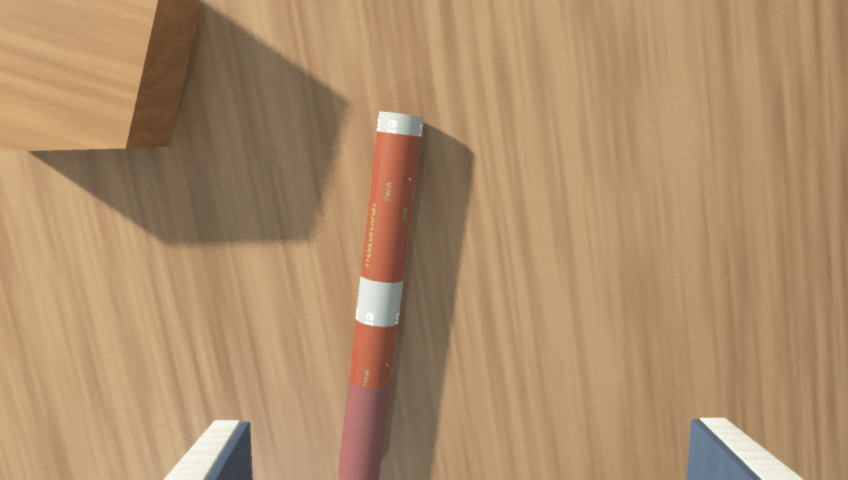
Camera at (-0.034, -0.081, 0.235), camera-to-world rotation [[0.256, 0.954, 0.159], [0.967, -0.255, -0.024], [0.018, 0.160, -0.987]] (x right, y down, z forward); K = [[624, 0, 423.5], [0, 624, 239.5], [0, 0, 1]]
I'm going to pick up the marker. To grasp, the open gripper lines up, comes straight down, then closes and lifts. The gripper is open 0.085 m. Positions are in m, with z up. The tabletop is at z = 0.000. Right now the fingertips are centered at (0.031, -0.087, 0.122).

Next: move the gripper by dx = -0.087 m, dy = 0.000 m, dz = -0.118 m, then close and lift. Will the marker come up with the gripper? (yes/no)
no

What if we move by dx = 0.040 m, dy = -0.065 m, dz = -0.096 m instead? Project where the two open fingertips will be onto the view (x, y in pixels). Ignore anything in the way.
(179, 474) and (415, 472)

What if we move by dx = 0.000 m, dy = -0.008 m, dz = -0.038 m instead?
(261, 401) and (593, 400)

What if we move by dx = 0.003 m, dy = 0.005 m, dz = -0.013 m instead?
(296, 447) and (687, 445)

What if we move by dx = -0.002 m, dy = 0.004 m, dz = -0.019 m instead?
(289, 413) and (666, 411)
